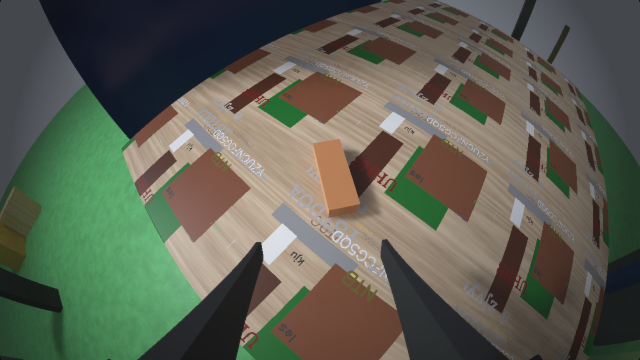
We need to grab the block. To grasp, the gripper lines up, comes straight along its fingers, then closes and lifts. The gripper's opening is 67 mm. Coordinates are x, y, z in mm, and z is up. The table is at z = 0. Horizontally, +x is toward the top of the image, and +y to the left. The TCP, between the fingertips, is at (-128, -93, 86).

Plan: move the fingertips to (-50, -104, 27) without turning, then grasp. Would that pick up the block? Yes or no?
No
